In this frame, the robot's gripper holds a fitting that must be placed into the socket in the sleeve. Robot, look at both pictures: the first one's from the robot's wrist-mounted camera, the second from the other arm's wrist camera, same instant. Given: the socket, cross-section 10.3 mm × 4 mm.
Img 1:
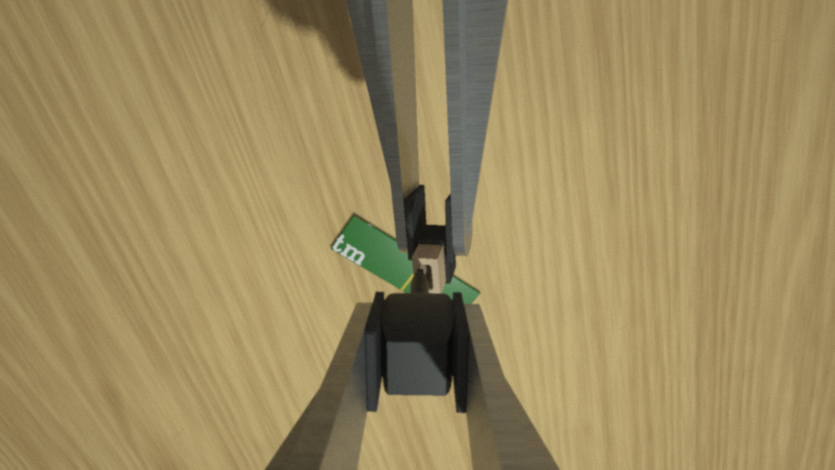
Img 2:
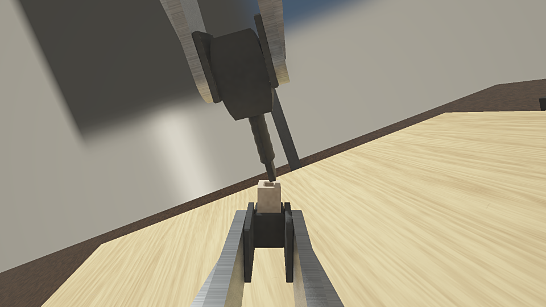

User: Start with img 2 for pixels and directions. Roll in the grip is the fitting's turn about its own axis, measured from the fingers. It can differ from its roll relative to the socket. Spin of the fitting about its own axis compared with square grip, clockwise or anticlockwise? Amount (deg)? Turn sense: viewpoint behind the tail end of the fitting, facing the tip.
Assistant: 0°
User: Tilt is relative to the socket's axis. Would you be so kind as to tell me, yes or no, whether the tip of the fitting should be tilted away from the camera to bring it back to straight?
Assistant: No
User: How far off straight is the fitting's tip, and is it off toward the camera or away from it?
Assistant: 12°, away from the camera
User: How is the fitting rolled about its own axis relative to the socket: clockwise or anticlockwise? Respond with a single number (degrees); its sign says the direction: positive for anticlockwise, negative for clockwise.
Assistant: -4
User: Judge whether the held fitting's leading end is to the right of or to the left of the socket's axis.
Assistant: Right
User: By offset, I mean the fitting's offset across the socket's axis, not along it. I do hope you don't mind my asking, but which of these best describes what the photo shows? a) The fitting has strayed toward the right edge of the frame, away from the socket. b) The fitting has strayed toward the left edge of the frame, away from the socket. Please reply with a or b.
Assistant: a
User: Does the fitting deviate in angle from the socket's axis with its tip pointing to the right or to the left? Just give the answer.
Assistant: Right
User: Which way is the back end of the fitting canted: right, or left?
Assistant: It's canted left.
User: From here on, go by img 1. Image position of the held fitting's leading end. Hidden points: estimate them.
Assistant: (419,280)
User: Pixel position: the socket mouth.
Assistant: (426,277)
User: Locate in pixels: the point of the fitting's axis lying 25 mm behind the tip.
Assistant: (418,311)
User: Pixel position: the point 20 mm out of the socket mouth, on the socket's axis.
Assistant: (411,311)
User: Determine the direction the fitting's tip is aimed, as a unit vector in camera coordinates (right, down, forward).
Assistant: [0.02, -0.27, 0.96]
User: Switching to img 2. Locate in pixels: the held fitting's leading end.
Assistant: (273,177)
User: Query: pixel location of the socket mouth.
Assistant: (269,183)
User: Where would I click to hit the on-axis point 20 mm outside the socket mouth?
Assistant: (269,135)
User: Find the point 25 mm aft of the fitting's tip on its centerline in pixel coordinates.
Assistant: (257,119)
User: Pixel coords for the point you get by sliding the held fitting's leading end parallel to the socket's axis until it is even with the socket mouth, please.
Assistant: (273,184)
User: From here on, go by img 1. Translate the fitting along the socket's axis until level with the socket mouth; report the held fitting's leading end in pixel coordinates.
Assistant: (421,276)
